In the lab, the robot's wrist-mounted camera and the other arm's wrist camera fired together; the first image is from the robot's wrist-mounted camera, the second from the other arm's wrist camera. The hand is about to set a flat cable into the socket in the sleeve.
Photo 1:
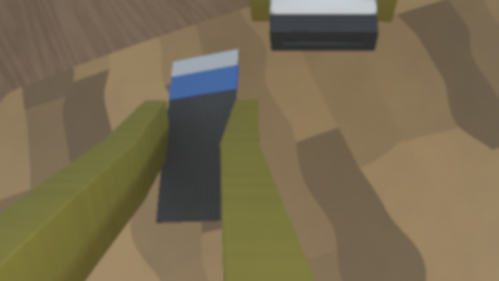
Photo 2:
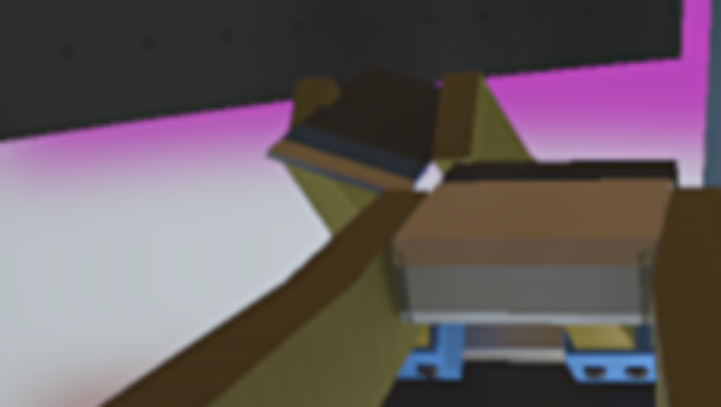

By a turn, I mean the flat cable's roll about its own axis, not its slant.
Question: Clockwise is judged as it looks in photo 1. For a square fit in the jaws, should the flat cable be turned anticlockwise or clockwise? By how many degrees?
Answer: Clockwise, 19°

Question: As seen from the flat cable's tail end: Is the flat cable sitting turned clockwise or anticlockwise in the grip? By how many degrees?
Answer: Anticlockwise, 19°

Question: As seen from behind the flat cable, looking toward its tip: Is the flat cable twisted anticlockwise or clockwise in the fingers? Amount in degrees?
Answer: Anticlockwise, 19°
